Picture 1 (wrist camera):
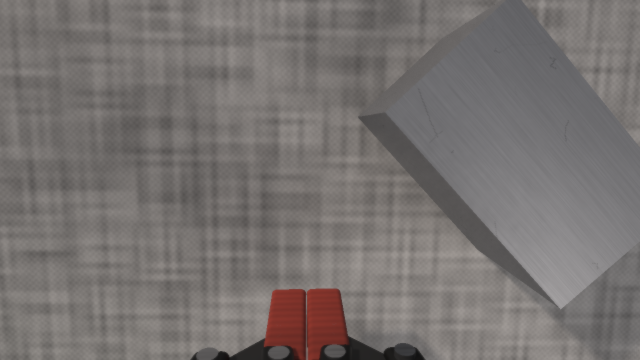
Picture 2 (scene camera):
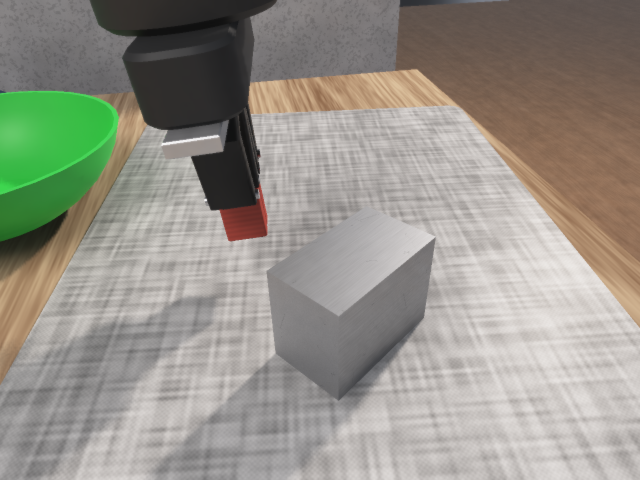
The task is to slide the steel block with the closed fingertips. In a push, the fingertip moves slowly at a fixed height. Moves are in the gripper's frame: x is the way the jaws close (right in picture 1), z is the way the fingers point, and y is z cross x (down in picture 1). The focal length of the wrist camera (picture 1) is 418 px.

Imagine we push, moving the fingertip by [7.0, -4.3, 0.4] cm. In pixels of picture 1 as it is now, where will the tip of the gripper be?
[548, 171]

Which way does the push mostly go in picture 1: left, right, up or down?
right

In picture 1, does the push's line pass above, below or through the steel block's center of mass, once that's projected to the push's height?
Below it

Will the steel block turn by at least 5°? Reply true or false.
true
